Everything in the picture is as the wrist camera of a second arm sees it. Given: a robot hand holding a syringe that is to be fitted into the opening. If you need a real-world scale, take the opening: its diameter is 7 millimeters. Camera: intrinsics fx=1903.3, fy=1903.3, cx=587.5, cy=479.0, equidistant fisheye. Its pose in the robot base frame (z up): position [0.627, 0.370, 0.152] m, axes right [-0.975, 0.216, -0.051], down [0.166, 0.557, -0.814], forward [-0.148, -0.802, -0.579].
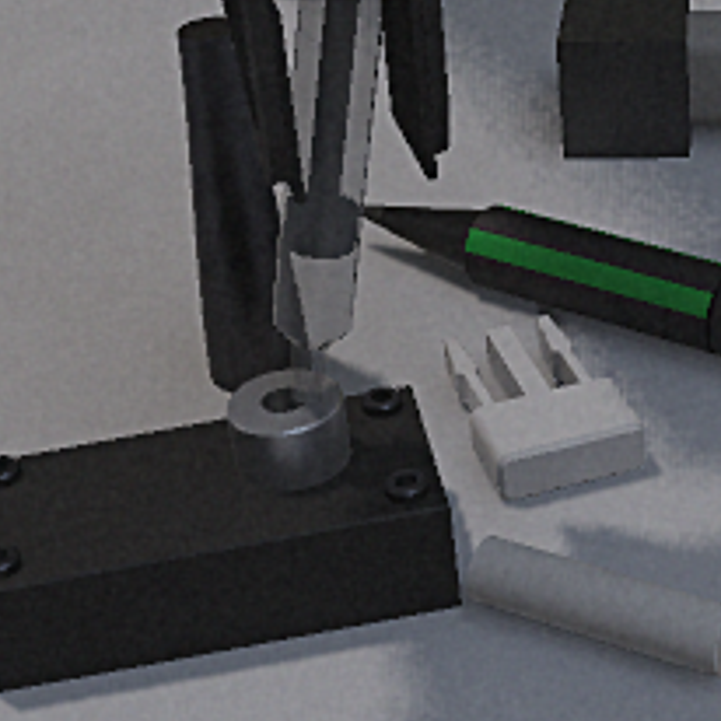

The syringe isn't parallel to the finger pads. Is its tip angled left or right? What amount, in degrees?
12 degrees left

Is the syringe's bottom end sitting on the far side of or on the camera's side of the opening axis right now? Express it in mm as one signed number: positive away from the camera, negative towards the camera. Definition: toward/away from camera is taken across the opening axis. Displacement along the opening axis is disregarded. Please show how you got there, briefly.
Tip at x=306, y=396, opening at x=283, y=400
Gap along the axis ≈ 0.6 mm
Pushed straight in, it lands at x=306, y=399
Its miss has a component of 3.5 px towards the camera
Scale that way ≈ 3.53 px/mm
Offset = 3.5 / 3.53 = 1.0 mm
So: -1.0

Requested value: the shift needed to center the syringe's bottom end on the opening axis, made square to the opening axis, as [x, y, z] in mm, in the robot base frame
[3.4, -1.0, 0.0]

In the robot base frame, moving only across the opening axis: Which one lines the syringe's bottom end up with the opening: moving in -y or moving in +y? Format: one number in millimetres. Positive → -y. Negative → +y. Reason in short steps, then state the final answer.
Move right ≈ -3.4 mm, along [-1.00, 0.00, 0.00]
Move away from the camera ≈ 1.0 mm, along [0.00, -1.00, 0.00]
y: -3.4 × 0.0 + 1.0 × -1.0 = -1.0 mm
So: +1.0

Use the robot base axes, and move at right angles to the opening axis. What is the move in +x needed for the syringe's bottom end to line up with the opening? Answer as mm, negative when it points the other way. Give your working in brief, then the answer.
Move right ≈ -3.4 mm, along [-1.00, 0.00, 0.00]
Move away from the camera ≈ 1.0 mm, along [0.00, -1.00, 0.00]
x: -3.4 × -1.0 + 1.0 × 0.0 = 3.4 mm
So: +3.4

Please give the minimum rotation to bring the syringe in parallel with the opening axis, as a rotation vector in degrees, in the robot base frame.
[-1, 12, 0]

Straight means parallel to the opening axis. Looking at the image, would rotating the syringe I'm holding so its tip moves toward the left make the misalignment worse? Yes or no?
Yes

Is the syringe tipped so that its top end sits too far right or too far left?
right

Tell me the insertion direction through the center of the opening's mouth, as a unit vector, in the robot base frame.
[0.00, 0.00, -1.00]
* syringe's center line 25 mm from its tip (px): x=319, y=245
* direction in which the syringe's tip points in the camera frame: [-0.14, 0.84, 0.52]
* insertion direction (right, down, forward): [0.05, 0.81, 0.58]
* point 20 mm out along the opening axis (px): x=265, y=284
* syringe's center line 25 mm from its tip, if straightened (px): x=283, y=250
